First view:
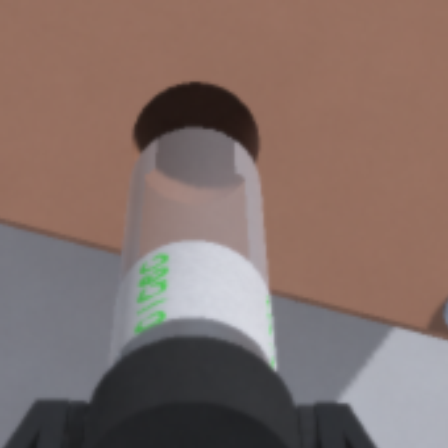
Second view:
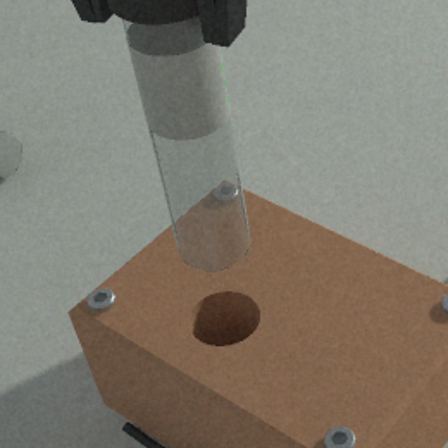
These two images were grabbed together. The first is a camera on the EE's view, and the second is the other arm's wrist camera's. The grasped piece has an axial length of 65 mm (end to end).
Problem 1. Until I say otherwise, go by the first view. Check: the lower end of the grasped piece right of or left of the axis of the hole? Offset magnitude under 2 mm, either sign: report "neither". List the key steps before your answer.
Tip at (194, 187), hole at (195, 144)
Gap along the axis ≈ 19.1 mm
Pushed straight in, it lands at (195, 129)
Its miss has a component of 0.2 px left
Scale that way ≈ 8.39 px/mm
Offset = 0.2 / 8.39 = 0.0 mm
Answer: neither

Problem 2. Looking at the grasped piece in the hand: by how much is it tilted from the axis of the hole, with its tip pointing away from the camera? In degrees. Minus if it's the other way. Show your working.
If it were straight, the grasped piece would be seen about 21° from end-on
It's seen about 21° from end-on
Its tail end leans 21 - 21 = 0°
Answer: 0

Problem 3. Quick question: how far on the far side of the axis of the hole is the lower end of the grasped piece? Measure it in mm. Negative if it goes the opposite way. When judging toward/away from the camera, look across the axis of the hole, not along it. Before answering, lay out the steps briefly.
The first view: tip at (194, 187), hole at (195, 144)
The second view: tip at (215, 247), hole at (224, 318)
Let g be the gap along the axis, d the offset away from the first view's camera, and s the offset to the right in the first view
s ≈ 0.0 mm
In the first view it looks 4.7 mm out along the axis: 0.33 g + 0.94 d = 4.7
In the second view it looks 13.9 mm out along the axis: 0.67 g - 0.61 d - 0.42 s = 13.9
Solving: g = 19.2 mm, d = -1.7 mm
Answer: -1.7
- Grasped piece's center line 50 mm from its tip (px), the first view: (192, 404)
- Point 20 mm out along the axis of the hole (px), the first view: (194, 205)
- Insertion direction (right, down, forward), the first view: [0.02, -0.47, 0.88]
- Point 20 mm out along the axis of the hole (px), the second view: (210, 250)
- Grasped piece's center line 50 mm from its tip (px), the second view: (169, 20)
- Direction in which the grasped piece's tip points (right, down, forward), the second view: [0.04, 0.67, 0.74]
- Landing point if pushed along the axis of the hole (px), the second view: (228, 311)

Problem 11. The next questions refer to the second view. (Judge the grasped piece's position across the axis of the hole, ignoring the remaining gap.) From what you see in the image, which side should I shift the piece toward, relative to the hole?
The left

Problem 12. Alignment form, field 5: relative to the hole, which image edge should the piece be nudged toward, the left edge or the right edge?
Left edge
